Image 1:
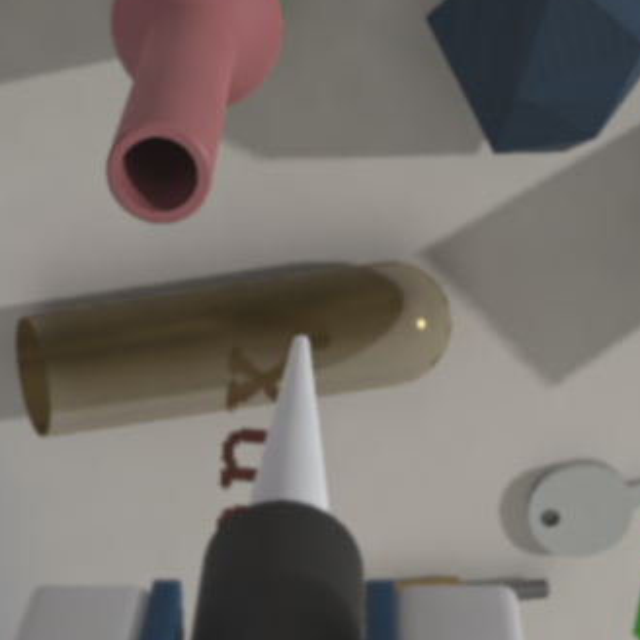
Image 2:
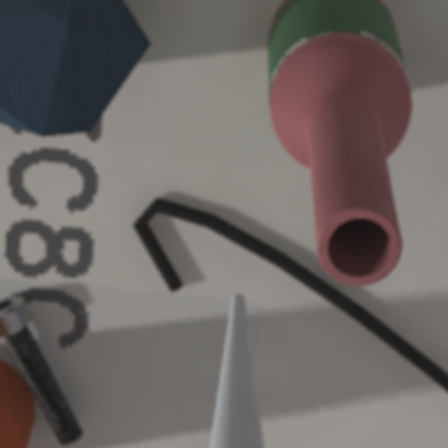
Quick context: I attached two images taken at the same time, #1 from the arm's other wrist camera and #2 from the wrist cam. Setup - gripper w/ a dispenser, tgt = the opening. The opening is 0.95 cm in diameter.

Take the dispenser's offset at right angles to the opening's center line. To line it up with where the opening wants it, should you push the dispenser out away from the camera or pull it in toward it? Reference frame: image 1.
Pull in
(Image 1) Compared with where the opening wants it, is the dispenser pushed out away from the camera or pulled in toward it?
Pushed out
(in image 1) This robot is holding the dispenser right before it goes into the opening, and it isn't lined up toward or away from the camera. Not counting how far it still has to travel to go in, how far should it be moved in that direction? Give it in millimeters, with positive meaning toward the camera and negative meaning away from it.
+3.7 mm
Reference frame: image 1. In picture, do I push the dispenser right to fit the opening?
No
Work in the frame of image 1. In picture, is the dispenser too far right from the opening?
Yes
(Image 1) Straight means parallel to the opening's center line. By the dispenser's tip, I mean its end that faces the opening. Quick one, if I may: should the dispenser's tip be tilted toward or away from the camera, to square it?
Toward
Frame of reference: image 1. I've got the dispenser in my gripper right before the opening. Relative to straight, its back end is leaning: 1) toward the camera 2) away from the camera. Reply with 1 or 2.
1
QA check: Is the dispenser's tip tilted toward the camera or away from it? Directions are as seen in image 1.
The tip is tilted 4° away from the camera.
